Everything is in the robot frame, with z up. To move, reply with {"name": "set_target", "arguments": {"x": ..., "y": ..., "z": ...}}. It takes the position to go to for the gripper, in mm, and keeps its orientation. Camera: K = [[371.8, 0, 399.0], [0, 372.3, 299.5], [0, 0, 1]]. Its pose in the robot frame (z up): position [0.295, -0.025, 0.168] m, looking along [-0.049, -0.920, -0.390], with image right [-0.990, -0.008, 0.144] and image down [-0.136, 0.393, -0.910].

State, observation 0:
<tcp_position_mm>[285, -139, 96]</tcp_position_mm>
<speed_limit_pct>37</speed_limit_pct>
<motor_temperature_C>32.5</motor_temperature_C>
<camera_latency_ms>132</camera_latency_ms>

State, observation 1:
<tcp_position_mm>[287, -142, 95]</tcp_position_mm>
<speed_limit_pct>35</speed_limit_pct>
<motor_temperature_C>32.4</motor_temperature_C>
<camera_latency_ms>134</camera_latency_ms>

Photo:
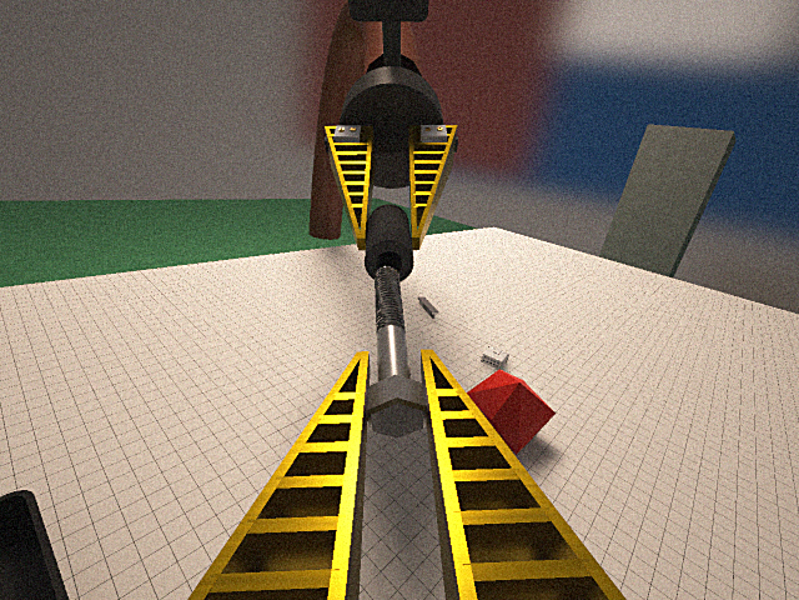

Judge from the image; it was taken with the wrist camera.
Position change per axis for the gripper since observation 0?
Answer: [2, -3, -1]
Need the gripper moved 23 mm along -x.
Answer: {"name": "set_target", "arguments": {"x": 264, "y": -142, "z": 95}}
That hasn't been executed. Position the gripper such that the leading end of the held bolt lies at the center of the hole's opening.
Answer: {"name": "set_target", "arguments": {"x": 287, "y": -153, "z": 98}}
